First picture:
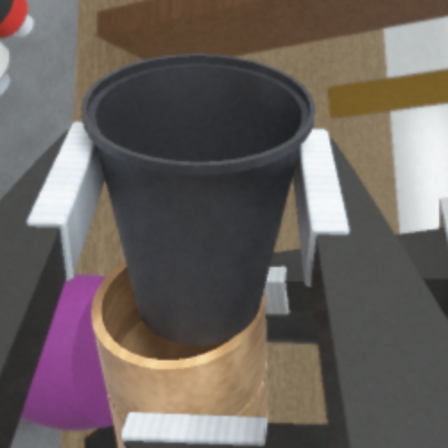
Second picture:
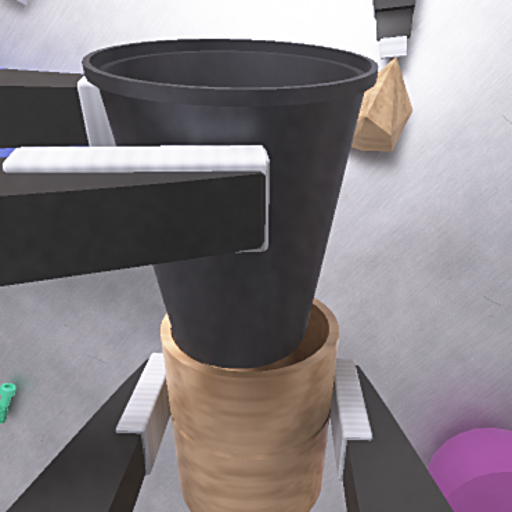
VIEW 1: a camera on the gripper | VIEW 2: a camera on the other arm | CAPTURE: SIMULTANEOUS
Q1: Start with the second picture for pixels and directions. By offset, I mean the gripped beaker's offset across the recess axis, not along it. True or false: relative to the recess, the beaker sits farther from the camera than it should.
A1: False
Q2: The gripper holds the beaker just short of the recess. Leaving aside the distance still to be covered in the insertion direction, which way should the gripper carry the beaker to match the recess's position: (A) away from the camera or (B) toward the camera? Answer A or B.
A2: A
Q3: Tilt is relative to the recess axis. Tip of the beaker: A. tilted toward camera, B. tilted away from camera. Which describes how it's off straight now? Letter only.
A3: B
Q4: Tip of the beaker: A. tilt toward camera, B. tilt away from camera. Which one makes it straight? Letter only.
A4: A
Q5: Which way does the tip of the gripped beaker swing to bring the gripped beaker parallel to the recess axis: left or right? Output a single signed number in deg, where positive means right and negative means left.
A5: 0
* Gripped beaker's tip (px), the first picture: (199, 296)
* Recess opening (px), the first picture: (179, 297)
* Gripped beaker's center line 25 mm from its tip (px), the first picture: (199, 214)
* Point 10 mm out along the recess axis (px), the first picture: (175, 267)
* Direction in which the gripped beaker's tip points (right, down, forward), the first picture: [-0.04, 0.87, 0.49]
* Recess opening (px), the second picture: (250, 323)
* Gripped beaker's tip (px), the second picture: (240, 325)
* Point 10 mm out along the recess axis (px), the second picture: (250, 287)
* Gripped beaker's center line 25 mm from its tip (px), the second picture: (237, 224)
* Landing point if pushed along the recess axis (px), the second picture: (240, 336)
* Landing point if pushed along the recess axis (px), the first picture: (200, 305)
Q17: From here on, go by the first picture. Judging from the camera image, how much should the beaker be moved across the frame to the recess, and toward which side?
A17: 5.0 mm toward the left
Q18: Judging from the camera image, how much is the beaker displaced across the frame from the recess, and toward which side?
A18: 5.0 mm toward the right
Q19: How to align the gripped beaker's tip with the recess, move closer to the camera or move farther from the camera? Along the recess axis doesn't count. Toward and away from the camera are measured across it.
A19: Farther
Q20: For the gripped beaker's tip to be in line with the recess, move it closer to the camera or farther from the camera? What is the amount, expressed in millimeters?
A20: 3.7 mm farther
